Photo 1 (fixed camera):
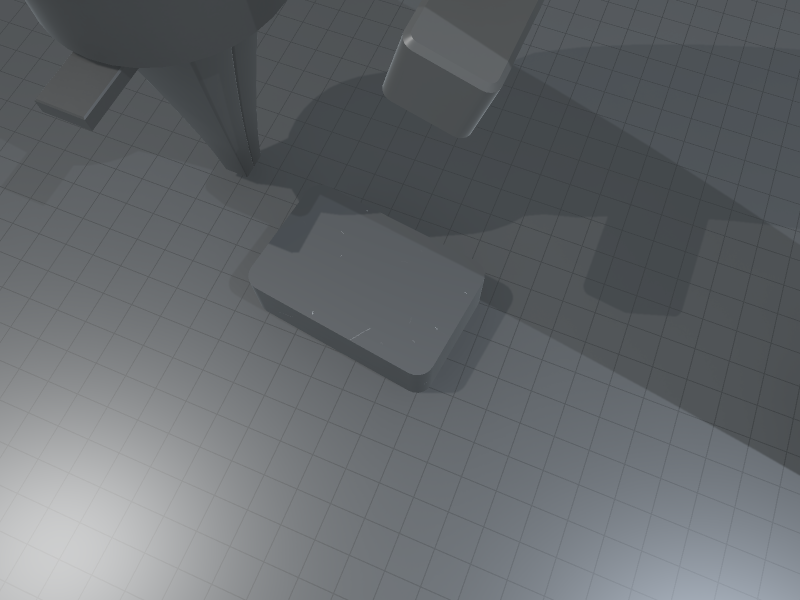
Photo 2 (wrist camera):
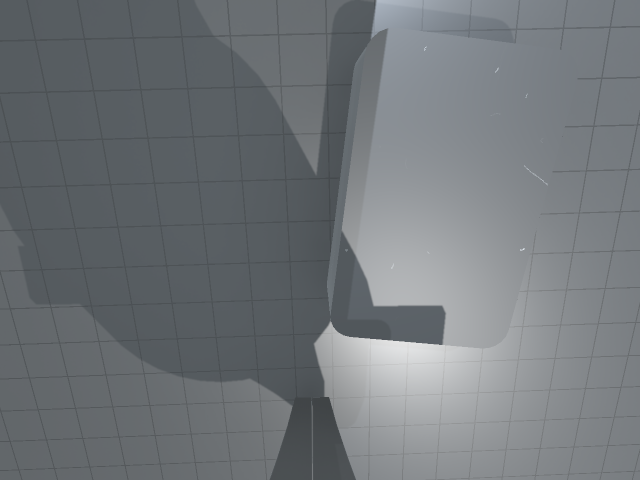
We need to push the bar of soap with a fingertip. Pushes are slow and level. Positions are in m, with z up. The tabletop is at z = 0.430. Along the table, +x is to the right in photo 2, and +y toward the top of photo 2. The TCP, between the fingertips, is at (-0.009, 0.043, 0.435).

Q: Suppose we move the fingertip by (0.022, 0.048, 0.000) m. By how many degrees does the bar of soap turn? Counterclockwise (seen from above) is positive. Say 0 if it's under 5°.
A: 0
